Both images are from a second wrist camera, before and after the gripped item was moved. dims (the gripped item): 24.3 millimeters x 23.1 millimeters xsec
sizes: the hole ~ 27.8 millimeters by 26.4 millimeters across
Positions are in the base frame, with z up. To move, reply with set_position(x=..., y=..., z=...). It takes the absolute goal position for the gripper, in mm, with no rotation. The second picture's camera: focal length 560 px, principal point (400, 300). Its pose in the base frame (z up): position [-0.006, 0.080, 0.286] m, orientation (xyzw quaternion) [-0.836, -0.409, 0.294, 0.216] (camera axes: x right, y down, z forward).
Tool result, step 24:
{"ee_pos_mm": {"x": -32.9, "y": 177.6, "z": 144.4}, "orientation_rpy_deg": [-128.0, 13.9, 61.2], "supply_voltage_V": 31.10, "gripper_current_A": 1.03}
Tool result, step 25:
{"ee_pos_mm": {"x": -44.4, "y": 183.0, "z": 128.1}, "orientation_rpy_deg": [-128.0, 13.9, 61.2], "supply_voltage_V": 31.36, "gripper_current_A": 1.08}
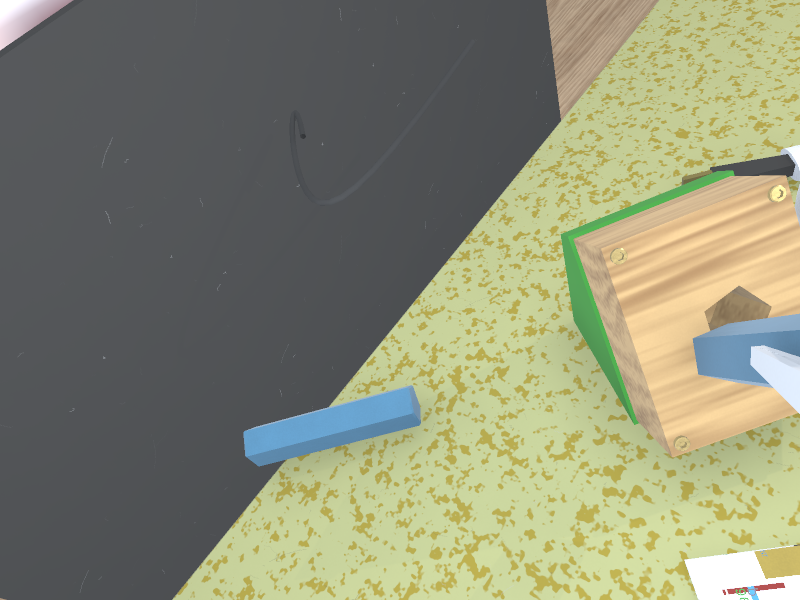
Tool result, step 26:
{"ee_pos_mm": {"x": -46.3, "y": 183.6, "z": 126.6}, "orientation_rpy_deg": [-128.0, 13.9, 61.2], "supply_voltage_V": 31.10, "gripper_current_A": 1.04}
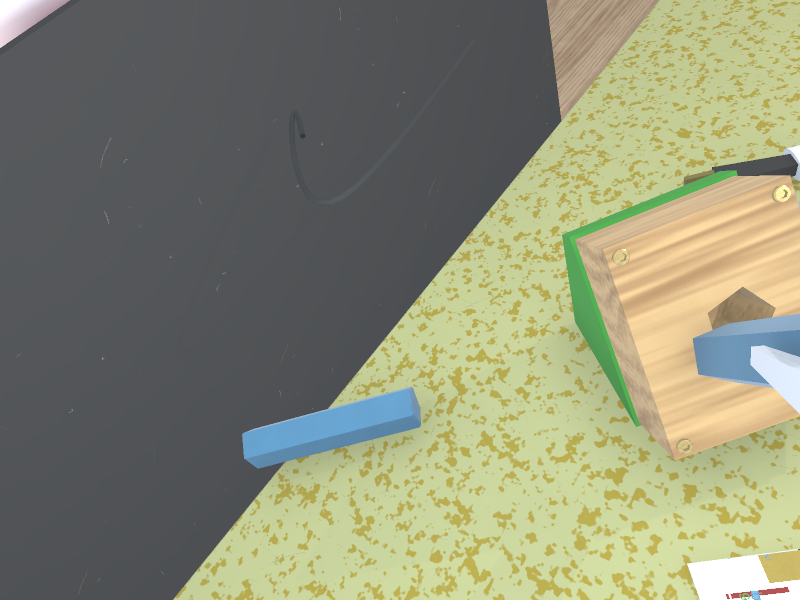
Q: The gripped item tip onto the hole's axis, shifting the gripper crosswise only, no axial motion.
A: set_position(x=-47.3, y=197.4, z=133.7)
